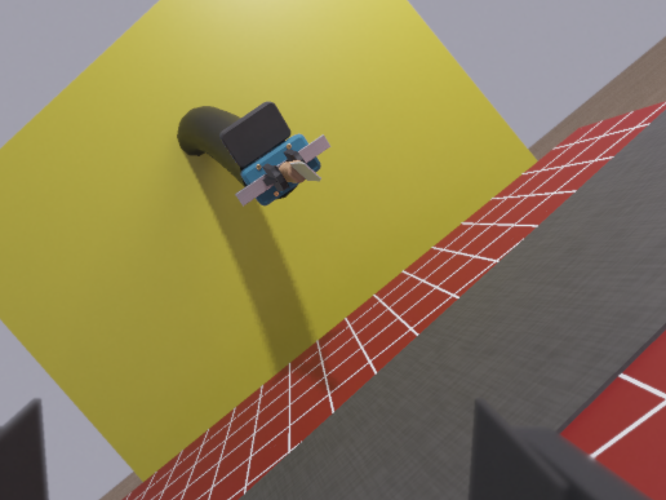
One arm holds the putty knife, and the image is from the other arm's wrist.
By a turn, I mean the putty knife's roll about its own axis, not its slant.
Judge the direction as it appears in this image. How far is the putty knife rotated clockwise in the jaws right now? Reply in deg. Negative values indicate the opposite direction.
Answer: -15
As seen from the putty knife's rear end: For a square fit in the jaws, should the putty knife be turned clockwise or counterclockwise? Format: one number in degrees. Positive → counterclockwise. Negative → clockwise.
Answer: 15
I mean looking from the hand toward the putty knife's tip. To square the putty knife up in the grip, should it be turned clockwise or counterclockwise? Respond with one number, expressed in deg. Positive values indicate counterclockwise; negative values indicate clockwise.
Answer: 15
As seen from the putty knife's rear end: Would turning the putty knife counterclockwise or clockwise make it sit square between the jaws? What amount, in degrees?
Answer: Counterclockwise, 15 deg
